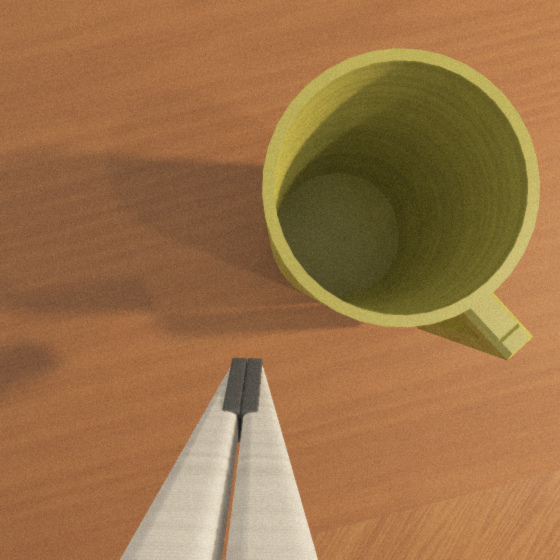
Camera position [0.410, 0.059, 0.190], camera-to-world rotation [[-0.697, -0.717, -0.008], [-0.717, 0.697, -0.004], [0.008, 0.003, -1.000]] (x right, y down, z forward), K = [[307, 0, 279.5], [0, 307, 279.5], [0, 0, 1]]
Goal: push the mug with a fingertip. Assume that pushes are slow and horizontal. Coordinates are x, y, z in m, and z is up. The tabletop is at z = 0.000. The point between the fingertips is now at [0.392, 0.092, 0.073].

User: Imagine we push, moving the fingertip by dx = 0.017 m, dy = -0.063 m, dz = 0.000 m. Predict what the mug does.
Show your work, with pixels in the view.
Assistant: The push goes from [247, 373] to [333, 225].
In the view, it goes mostly up.
The center of mass is at [362, 232]. Projected to the push's height, it's at [383, 220].
The push's line passes left of the center of mass.
Pushing up, left of the center of mass, turns it clockwise.
Answer: It slides, and turns clockwise by about 20° (seen from above).
